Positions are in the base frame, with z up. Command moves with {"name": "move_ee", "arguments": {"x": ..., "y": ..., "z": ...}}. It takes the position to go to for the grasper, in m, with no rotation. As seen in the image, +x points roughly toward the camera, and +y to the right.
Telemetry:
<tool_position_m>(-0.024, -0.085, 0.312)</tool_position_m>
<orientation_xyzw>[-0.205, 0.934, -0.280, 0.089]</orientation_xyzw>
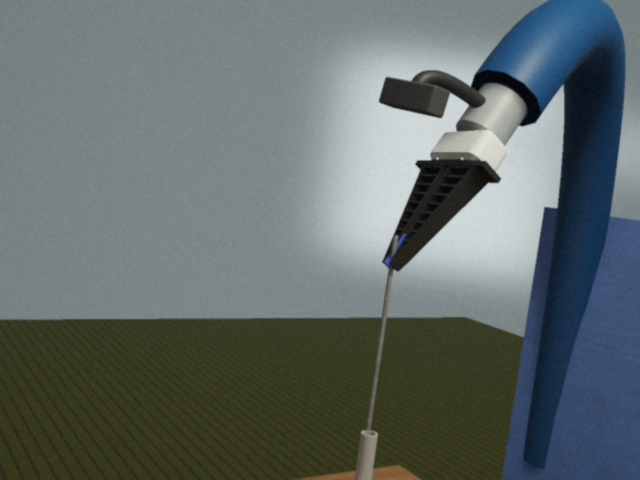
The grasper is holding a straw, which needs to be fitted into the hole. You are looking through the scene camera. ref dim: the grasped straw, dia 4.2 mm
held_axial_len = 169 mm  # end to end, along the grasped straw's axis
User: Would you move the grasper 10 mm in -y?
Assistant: {"name": "move_ee", "arguments": {"x": -0.024, "y": -0.095, "z": 0.312}}
